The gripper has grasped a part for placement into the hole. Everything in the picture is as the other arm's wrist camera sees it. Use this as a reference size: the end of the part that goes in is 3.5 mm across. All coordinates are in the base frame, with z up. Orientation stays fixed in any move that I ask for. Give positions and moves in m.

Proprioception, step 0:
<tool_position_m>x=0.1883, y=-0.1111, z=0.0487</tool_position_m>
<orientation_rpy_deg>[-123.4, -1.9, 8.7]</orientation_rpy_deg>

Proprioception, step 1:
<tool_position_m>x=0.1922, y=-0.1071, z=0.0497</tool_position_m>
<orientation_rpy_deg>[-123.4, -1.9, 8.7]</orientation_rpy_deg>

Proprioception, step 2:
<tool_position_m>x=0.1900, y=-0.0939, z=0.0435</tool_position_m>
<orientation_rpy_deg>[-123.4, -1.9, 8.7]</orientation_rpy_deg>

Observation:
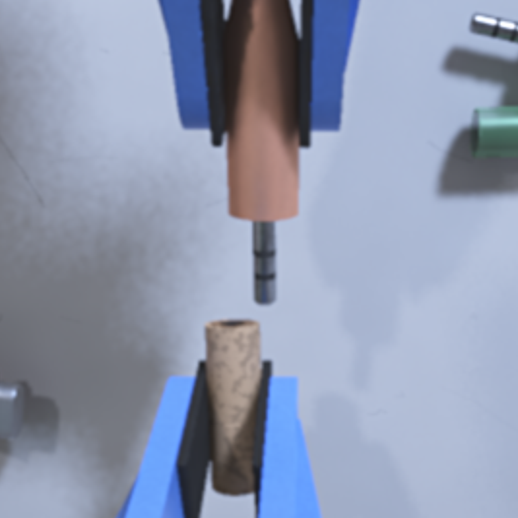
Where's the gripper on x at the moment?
0.1900
